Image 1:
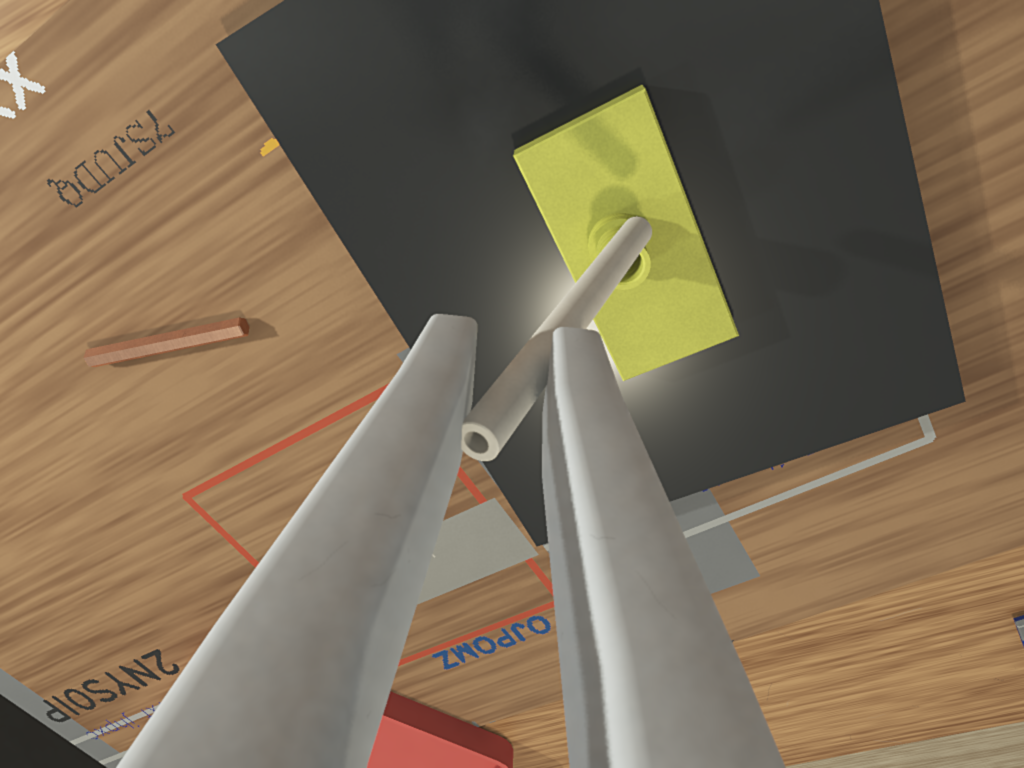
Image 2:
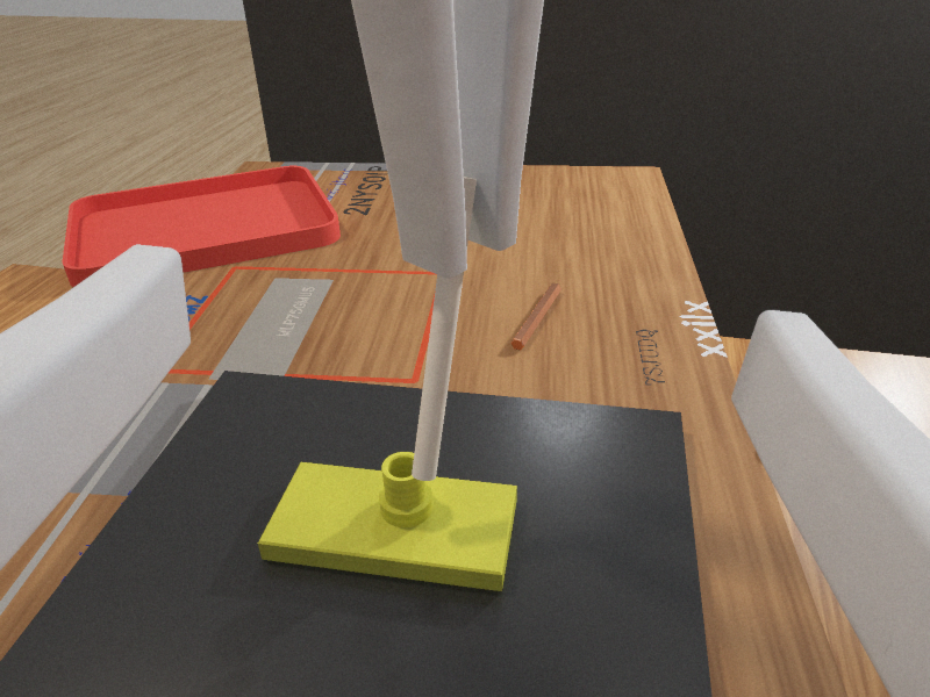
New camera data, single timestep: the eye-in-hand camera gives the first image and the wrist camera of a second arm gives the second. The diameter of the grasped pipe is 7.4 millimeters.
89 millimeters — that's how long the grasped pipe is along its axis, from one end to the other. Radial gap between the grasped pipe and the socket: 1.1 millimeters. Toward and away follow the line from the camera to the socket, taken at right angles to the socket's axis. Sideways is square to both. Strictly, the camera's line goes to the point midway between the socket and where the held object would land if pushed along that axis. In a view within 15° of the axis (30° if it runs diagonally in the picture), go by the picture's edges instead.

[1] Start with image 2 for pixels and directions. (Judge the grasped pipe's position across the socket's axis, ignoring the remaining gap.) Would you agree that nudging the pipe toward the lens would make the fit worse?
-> Yes
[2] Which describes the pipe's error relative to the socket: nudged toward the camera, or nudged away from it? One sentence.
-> It's nudged toward the camera.
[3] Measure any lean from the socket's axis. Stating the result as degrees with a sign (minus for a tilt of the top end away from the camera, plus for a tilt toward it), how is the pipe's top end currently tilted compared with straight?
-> -19°
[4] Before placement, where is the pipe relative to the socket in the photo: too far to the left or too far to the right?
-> It's too far to the right.
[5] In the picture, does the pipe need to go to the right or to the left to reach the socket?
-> It needs to go to the left.
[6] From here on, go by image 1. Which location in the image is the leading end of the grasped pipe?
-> (637, 231)
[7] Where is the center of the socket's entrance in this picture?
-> (624, 266)
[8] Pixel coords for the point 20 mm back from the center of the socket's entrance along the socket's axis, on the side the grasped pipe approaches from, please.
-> (632, 296)
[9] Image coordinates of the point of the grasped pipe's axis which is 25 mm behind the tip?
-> (606, 271)
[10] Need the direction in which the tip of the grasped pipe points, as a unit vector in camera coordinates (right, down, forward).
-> [0.41, -0.53, 0.74]
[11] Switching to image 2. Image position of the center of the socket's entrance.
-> (402, 465)
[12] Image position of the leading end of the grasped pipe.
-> (423, 475)
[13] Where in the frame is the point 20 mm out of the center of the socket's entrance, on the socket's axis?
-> (398, 416)
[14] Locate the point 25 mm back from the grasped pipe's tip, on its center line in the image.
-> (434, 397)
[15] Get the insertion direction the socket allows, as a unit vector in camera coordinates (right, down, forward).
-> [0.02, 0.83, 0.55]
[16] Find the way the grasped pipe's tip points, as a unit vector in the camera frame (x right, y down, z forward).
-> [-0.14, 0.96, 0.23]
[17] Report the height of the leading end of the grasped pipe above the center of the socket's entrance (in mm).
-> 3
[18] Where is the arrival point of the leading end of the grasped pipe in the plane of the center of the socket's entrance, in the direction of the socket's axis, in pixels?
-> (424, 483)
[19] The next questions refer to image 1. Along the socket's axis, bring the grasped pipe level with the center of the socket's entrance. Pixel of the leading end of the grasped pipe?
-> (636, 227)
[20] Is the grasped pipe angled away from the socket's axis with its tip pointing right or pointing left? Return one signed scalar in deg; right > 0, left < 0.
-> 22
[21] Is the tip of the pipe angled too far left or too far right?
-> Too far right
